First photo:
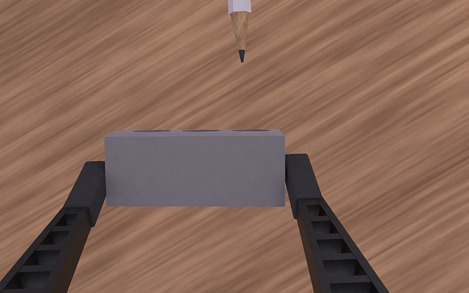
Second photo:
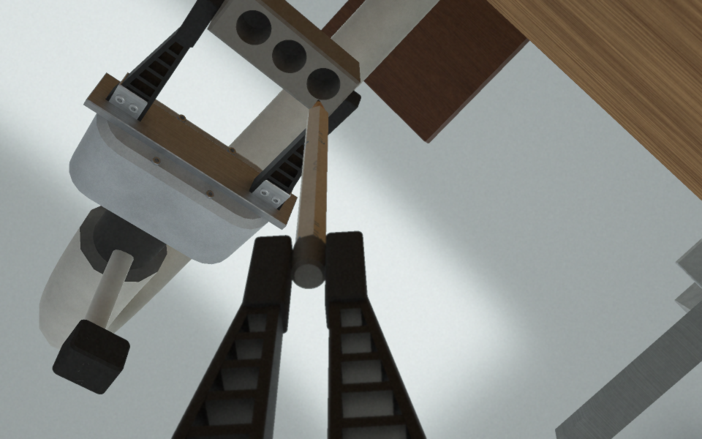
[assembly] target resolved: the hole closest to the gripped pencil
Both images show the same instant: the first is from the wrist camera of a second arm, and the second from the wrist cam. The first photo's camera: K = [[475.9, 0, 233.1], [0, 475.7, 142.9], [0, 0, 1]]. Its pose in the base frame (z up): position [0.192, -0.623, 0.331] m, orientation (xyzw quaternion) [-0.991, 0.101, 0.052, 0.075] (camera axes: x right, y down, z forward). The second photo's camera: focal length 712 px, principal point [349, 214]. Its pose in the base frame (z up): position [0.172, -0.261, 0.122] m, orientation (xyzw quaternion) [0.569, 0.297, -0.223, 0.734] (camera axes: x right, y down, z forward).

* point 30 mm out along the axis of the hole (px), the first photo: [250, 53]
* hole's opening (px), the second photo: [323, 84]
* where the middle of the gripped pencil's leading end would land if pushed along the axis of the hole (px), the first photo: [242, 130]
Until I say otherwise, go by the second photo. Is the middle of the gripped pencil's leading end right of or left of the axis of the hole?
left
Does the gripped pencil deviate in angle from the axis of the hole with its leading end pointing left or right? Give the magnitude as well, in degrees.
0°
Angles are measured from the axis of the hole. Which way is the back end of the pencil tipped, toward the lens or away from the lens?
Toward the lens
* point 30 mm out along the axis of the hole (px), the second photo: [322, 111]
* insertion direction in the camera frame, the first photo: [0.01, 1.00, 0.08]
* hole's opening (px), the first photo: [250, 130]
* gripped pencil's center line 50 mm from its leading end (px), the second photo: [316, 145]
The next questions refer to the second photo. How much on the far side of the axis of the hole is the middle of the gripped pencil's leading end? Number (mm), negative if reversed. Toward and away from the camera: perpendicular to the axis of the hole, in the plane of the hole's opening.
-3.2
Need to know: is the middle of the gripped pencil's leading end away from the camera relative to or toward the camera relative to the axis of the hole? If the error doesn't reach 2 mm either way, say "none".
toward
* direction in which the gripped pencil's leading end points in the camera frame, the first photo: [0.05, 1.00, 0.01]
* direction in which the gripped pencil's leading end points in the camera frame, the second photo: [-0.02, -0.46, 0.89]
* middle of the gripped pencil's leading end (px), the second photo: [318, 100]
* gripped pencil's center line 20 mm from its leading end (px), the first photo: [239, 11]
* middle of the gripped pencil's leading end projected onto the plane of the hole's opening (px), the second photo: [320, 77]
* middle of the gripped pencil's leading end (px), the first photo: [242, 62]
